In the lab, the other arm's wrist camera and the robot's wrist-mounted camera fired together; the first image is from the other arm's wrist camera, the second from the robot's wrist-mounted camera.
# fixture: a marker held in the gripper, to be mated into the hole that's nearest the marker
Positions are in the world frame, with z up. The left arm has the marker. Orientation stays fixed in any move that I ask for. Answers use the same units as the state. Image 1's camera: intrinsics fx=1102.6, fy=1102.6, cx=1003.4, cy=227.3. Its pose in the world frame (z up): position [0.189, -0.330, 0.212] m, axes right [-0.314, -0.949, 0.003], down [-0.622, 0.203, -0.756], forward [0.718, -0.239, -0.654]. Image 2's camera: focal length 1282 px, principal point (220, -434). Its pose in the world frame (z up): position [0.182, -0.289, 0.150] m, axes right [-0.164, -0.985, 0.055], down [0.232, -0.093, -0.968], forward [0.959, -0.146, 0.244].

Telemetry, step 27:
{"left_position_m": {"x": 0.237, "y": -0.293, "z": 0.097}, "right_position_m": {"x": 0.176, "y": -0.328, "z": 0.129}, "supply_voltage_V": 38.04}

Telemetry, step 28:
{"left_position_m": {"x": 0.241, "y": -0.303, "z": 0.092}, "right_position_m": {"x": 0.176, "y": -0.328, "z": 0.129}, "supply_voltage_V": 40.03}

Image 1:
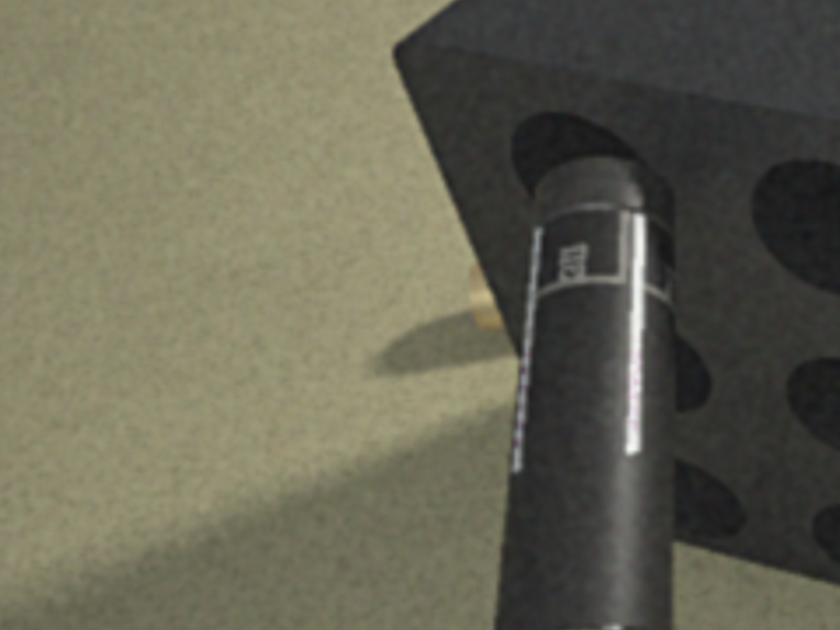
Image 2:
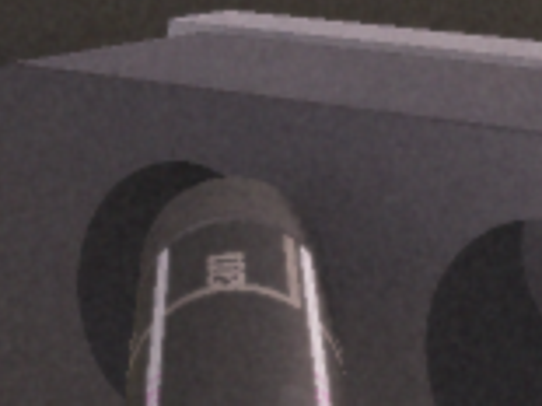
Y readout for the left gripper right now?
-0.303 m

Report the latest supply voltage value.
40.03 V

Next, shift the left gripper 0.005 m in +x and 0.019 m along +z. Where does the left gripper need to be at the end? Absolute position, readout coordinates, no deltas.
{"x": 0.246, "y": -0.303, "z": 0.111}
